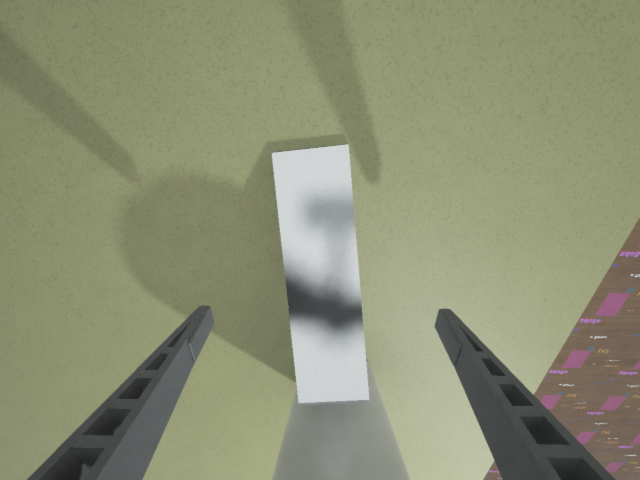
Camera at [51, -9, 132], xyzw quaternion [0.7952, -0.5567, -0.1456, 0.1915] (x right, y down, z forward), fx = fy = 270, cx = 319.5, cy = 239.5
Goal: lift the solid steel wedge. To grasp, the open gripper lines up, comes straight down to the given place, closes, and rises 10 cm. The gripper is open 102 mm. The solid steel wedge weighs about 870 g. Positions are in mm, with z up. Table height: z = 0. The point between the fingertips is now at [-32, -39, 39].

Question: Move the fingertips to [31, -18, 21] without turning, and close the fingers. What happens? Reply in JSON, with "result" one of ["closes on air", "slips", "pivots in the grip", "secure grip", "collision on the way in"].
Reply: {"result": "closes on air"}

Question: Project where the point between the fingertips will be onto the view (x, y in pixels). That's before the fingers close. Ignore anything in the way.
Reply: [329, 158]

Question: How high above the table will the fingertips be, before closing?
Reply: 21 mm
